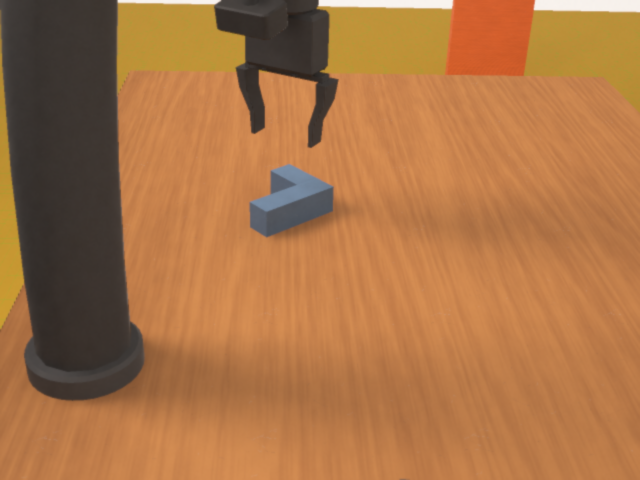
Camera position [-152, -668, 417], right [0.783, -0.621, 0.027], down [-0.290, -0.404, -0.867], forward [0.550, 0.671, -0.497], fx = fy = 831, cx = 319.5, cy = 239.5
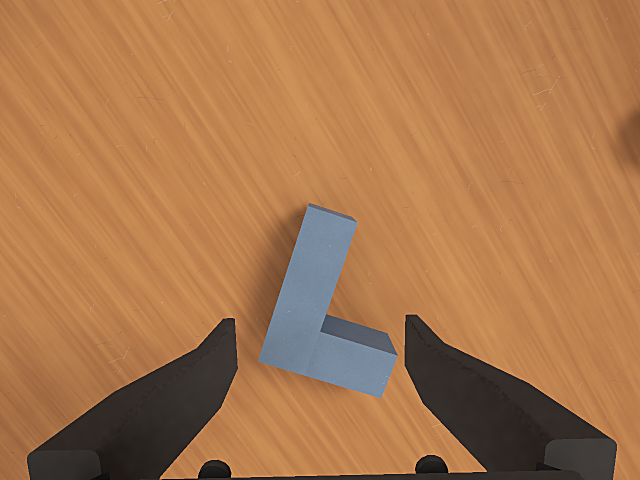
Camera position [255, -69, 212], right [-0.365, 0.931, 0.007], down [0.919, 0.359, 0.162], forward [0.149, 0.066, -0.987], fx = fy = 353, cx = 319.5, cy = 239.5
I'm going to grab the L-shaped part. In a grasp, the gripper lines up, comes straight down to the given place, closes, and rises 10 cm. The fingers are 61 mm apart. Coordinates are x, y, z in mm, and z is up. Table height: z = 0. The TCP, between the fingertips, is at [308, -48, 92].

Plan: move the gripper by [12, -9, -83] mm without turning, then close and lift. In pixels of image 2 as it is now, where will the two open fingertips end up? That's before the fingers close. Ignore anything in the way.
[246, 294] and [348, 292]

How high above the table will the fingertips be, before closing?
9 mm

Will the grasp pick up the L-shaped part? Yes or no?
Yes

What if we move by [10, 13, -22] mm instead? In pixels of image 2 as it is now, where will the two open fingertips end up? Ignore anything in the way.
[269, 350] and [411, 347]

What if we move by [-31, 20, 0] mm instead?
[320, 287] and [493, 283]
